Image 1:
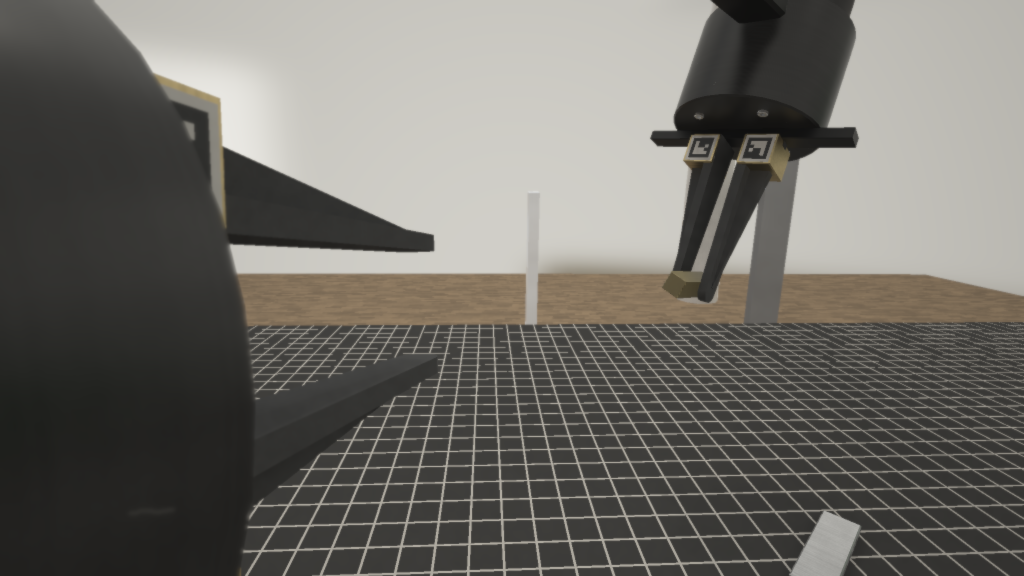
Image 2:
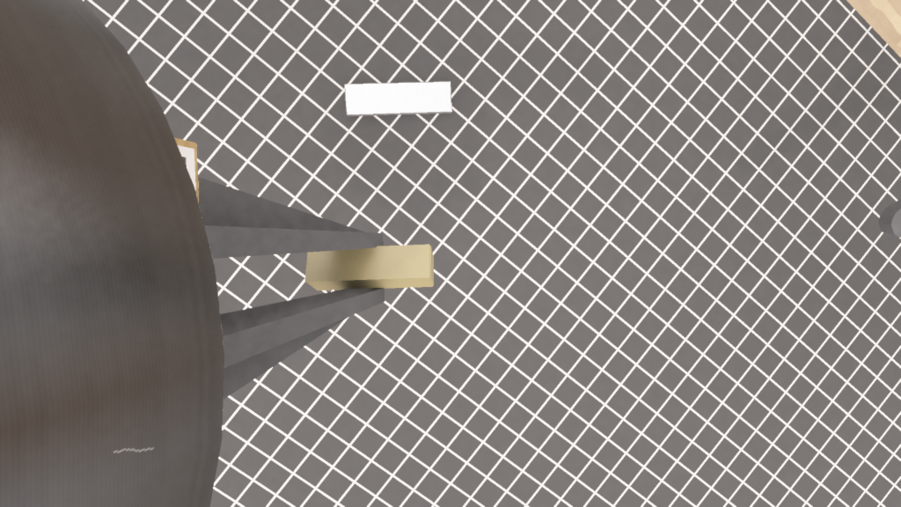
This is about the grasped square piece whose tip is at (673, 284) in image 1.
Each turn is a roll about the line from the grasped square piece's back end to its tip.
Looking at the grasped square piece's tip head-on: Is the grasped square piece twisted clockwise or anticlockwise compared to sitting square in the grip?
clockwise

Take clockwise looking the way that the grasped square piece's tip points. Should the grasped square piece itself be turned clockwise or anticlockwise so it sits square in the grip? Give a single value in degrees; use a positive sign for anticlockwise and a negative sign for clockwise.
-22

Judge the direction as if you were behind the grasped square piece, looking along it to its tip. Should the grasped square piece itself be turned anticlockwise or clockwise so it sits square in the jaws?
clockwise
